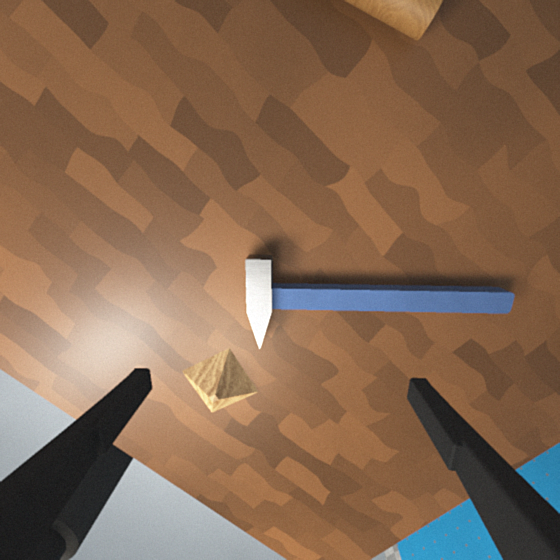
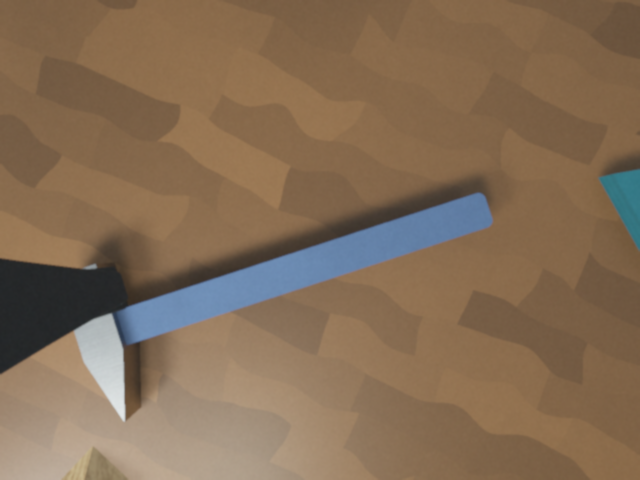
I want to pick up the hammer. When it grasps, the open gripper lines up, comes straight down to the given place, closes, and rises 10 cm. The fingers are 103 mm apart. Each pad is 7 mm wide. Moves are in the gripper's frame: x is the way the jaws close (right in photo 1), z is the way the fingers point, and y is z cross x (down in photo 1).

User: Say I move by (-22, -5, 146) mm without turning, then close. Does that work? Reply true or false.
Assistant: true
